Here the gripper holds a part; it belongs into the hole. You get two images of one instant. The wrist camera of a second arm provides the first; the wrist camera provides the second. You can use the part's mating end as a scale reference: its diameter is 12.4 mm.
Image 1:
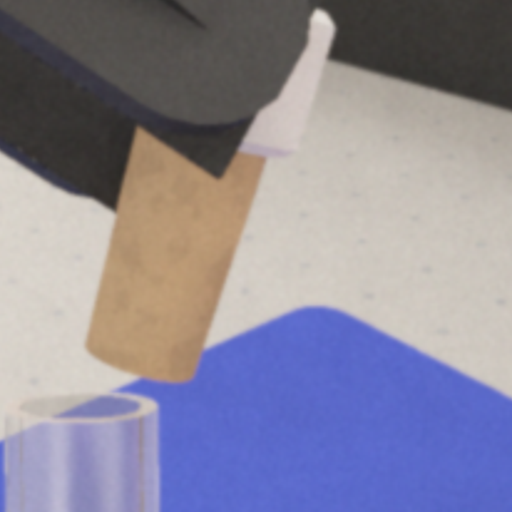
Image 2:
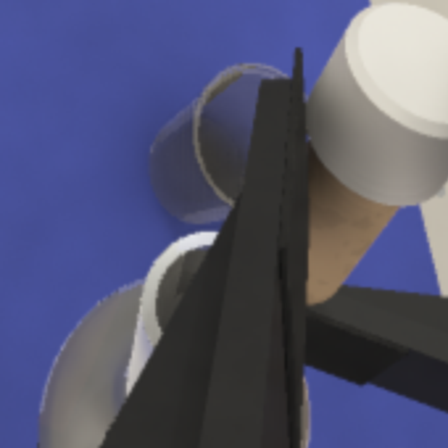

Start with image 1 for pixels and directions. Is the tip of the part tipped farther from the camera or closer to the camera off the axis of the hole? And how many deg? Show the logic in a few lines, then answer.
If it were straight, the part would be seen about 81° from end-on
It's seen about 74° from end-on
Its tail end leans 81 - 74 = 7° closer to the camera, so its tip points farther from the camera
Final answer: Farther, 7°

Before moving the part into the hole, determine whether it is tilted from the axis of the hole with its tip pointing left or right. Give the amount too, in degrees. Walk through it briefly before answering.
Tip at x=139, y=359
10 mm back along its center line: x=166, y=265
If it were straight, that would be at x=137, y=260
The difference has a component of 28.1 px right
At about 10.16 px/mm, that's 28.1 / 10.16 = 2.8 mm
Its tail end leans asin(2.8 / 10) = 16° that way, so its tip points left
Final answer: Left, 16°

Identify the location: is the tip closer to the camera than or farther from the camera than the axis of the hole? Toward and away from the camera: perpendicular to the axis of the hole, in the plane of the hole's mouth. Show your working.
Image 1: tip at x=139, y=359, hole at x=80, y=406
Image 2: tip at x=299, y=258, hole at x=211, y=302
Let g be the gap along the axis, d the offset away from image 1's camera, and s the offset to the right in image 1
s ≈ 6.2 mm
In image 1 it looks 4.6 mm out along the axis: 0.98 g + 0.2 d - 0.01 s = 4.6
In image 2 it looks 8.6 mm across the axis (right is positive): -1.0 d + 0.06 s = 8.6
Solving: g = 6.4 mm, d = -8.2 mm
Final answer: Closer
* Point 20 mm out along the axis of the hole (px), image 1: x=76, y=222
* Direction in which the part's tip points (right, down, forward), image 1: [-0.24, 0.94, 0.23]
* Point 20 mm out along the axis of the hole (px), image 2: x=230, y=240
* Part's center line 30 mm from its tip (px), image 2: x=400, y=100
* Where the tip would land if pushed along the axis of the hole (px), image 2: x=291, y=276
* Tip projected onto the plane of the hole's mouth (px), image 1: x=140, y=422

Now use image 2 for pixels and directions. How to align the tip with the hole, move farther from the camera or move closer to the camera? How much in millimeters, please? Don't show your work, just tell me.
Closer, 6.5 mm

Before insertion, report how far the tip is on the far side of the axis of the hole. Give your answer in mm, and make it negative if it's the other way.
6.5
